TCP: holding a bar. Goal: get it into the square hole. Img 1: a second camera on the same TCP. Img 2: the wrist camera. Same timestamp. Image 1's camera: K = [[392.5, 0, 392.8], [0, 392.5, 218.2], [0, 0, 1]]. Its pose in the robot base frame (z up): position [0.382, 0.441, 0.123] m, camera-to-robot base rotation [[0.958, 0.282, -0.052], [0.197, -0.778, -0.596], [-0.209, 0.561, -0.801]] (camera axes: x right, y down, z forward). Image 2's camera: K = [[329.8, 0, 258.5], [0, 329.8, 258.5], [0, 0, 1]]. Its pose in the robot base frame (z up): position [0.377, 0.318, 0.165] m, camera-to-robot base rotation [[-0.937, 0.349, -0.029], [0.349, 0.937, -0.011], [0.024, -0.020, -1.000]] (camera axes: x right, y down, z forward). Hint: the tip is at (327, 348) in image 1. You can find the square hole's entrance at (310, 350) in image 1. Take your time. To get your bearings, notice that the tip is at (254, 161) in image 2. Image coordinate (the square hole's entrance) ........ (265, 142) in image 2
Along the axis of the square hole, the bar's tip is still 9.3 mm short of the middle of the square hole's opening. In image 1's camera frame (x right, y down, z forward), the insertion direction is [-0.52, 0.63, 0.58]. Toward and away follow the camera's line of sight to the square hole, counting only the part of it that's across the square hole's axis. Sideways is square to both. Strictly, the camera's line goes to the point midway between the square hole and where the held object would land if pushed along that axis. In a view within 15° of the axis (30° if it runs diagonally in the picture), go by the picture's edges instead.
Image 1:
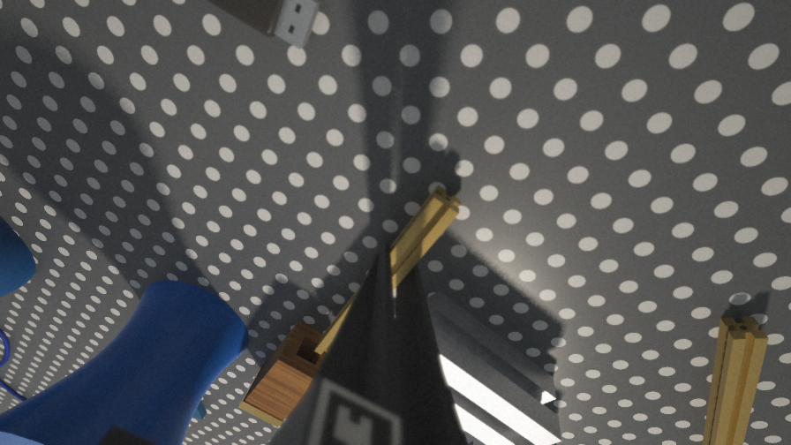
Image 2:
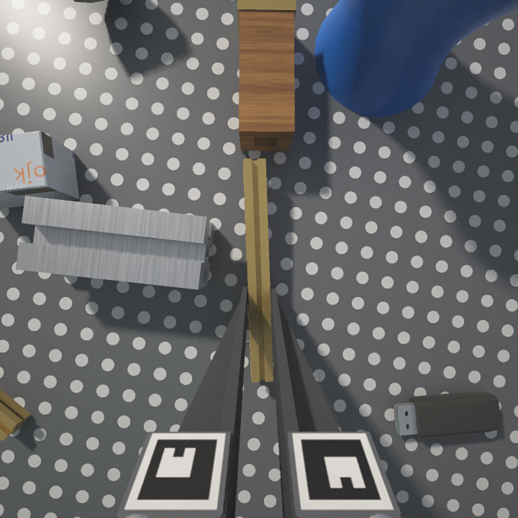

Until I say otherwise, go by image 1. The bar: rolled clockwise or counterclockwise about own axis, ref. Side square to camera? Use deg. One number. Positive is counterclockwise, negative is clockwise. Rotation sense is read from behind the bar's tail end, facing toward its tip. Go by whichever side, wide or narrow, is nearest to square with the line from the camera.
12
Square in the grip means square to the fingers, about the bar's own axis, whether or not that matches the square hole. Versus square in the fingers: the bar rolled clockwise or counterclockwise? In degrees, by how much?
clockwise, 4°
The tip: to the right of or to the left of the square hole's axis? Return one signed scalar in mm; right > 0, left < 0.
5
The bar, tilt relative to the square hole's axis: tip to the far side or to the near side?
near side
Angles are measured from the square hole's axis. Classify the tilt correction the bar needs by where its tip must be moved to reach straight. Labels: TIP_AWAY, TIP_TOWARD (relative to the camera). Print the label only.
TIP_AWAY
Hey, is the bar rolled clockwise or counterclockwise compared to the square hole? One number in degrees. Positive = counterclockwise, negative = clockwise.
-3
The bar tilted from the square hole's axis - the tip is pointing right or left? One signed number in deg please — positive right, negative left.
3
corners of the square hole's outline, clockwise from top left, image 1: (304, 336), (323, 347), (315, 365), (296, 354)
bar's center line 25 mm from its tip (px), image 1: (349, 320)
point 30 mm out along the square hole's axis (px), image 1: (336, 321)
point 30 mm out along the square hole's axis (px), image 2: (265, 206)
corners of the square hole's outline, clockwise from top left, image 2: (254, 137), (278, 137), (276, 146), (253, 146)
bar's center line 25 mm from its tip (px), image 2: (255, 215)
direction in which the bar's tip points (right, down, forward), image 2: [-0.04, -1.00, -0.04]
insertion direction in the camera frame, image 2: [0.00, -1.00, 0.02]
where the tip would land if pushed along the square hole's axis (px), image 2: (254, 141)
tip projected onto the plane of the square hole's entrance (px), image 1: (319, 356)
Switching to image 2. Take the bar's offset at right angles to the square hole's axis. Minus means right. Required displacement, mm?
-5 mm
